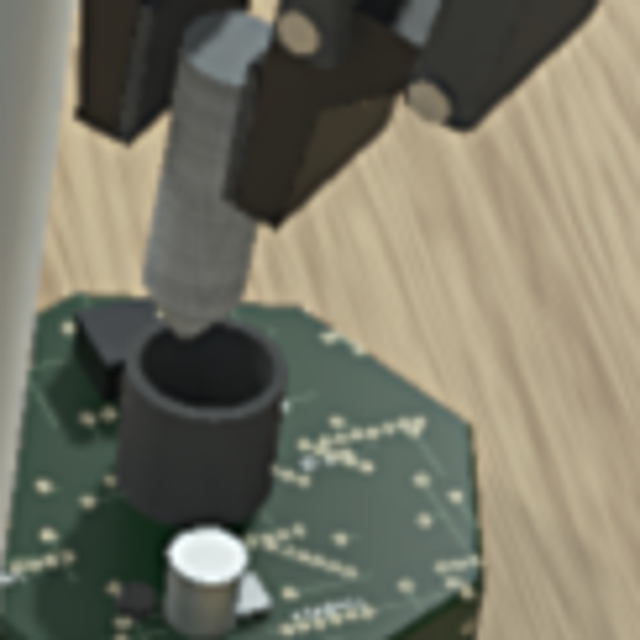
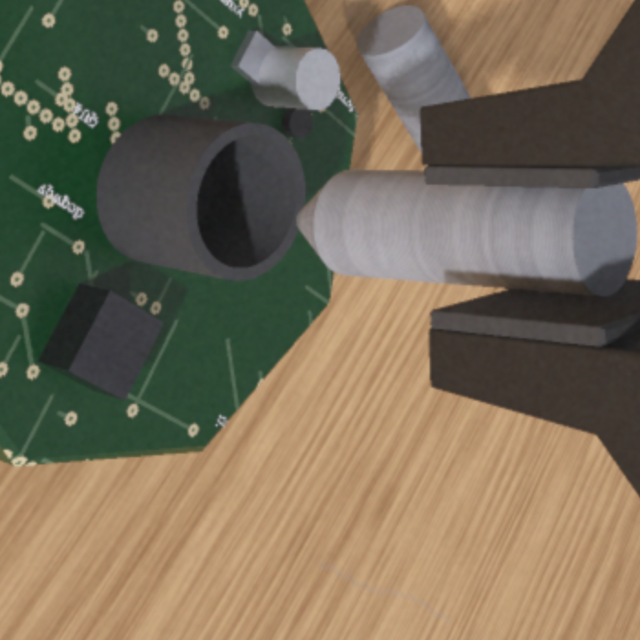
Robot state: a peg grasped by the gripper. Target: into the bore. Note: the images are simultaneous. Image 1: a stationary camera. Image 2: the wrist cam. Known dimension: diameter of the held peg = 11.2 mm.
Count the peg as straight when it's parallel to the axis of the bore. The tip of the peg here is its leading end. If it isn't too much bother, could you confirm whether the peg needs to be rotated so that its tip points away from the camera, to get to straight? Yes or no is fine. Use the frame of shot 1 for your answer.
No
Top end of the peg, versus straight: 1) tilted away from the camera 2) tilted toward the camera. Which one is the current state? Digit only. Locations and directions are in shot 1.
2
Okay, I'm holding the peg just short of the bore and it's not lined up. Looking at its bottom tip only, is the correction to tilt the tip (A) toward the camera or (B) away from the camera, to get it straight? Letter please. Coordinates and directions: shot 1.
A
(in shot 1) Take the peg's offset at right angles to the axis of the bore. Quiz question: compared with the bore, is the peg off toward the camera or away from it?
Toward it
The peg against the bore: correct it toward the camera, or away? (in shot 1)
away
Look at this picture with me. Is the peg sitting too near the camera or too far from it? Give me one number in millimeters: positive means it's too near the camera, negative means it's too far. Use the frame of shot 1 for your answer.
+1.6 mm
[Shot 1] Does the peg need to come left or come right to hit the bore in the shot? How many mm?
Right, 2.8 mm
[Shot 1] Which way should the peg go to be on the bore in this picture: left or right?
right
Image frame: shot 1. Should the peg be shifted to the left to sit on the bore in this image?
No
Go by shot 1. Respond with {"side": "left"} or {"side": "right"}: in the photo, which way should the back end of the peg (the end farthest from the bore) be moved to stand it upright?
{"side": "left"}
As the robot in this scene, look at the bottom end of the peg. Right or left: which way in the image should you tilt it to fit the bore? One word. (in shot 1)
right
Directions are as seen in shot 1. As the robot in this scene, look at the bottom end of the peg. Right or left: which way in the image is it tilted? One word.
left
